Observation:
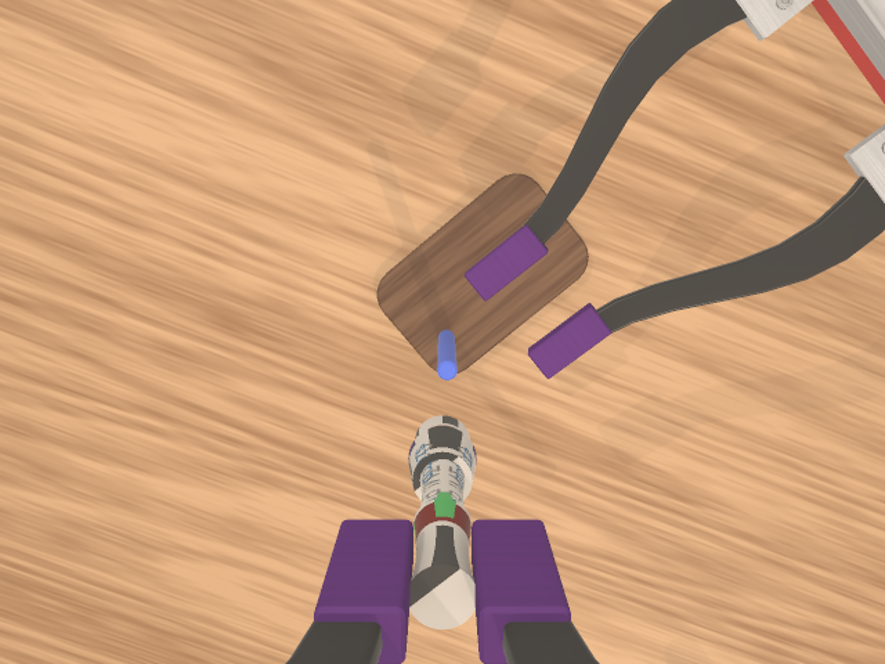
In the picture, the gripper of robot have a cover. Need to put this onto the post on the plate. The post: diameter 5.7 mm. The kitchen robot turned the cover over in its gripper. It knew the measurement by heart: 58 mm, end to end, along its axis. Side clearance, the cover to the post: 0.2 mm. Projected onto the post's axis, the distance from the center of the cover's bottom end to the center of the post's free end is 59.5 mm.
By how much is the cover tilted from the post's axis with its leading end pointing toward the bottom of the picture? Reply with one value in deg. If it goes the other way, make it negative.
0
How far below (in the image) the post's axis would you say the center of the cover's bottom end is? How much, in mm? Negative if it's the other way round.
0
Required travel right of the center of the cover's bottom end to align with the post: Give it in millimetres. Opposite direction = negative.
1
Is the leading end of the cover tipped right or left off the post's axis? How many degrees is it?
0°
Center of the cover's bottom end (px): (442, 441)
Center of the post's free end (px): (447, 371)
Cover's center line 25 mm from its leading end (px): (442, 490)
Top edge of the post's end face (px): (447, 363)
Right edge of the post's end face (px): (455, 371)
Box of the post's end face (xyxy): [439, 363, 455, 378]
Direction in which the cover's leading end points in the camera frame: [0.00, -0.19, 0.98]
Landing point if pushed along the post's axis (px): (442, 370)
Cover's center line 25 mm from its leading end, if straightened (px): (442, 490)
